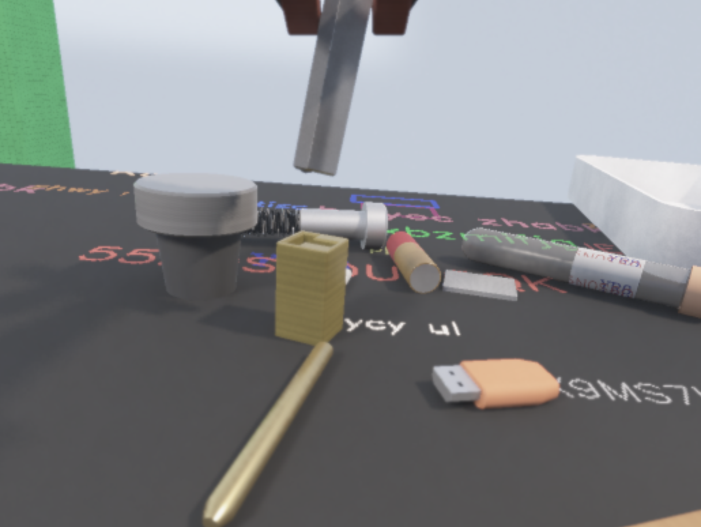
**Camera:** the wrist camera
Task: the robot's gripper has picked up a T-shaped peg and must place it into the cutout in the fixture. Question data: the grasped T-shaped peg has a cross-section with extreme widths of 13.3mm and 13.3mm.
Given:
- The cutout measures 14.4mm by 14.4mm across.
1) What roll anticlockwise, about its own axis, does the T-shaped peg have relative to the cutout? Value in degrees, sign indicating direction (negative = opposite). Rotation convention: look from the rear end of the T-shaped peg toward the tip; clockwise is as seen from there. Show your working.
Across its tip, its midline runs from (296, 168) to (332, 176)
Matched to the cutout, that would run from (298, 168) to (331, 176)
So it's rolled about 23° anticlockwise
=> +23

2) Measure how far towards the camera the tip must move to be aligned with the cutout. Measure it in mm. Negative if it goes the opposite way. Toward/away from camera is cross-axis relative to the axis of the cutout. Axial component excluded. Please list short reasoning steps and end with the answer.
Tip at (314, 172), cutout at (313, 240)
Gap along the axis ≈ 21.9 mm
Pushed straight in, it lands at (311, 240)
Its miss has a component of 0.0 px nearer to the camera
Scale that way ≈ 0.84 px/mm
Offset = 0.0 / 0.84 = 0.0 mm
=> 0.0

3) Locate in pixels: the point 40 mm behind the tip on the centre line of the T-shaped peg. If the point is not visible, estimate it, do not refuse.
(342, 34)

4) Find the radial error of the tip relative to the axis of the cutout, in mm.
0.5 mm
